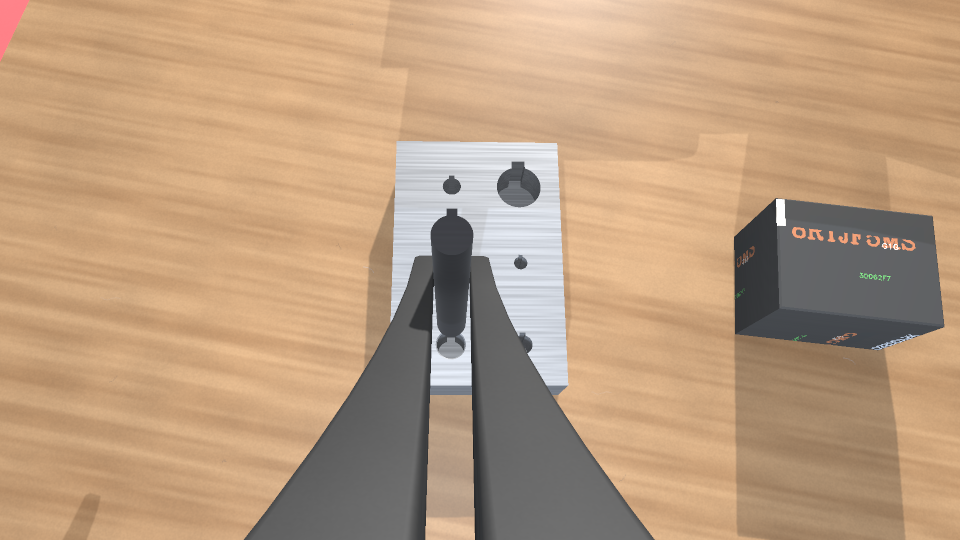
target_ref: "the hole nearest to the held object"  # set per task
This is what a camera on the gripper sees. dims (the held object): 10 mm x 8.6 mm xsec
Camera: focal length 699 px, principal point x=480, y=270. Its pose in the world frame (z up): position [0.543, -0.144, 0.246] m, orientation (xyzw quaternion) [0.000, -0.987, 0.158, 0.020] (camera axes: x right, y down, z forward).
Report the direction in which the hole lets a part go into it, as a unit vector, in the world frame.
[0.00, 0.00, -1.00]
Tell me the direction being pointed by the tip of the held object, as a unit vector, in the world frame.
[0.00, 0.00, -1.00]
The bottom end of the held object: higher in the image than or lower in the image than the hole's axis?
Higher
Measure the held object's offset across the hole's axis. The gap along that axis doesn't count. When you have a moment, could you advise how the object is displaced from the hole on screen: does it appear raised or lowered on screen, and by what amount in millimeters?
Raised, 2 mm
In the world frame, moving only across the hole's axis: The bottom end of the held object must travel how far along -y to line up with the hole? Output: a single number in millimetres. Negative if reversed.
-2
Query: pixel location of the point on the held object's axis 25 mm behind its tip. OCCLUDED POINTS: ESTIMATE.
x=451, y=300
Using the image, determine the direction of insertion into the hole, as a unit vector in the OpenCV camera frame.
[-0.04, 0.31, 0.95]
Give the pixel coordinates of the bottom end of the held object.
x=451, y=322
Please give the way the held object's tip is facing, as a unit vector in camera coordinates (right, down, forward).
[-0.04, 0.31, 0.95]
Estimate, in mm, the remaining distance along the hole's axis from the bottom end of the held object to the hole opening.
Unclear from nearly end-on: about 9 to 33 mm. A side view would settle it.
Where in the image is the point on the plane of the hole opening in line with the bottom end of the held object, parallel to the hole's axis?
x=451, y=338
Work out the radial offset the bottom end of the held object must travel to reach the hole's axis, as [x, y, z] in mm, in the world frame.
[0.2, 2.1, 0.0]
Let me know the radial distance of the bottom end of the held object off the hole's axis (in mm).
2
